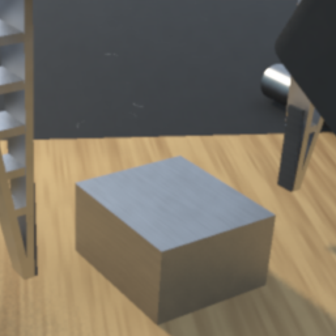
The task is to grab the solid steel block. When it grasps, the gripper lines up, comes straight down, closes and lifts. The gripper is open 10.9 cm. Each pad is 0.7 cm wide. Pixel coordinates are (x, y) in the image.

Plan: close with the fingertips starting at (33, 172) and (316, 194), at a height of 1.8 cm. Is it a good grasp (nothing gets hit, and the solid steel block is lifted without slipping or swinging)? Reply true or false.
false
